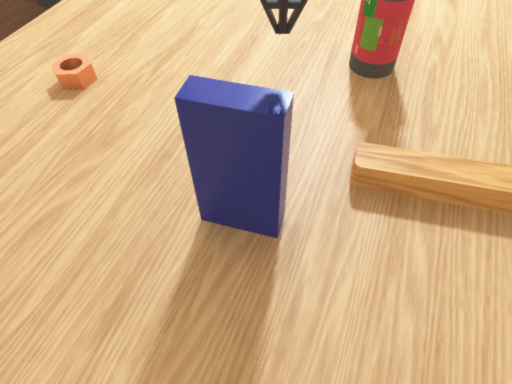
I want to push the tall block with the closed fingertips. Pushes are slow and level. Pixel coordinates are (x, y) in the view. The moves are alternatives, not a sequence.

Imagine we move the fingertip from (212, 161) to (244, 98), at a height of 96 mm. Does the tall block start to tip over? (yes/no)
yes

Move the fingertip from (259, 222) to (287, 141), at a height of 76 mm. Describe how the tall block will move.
It starts to tip over.
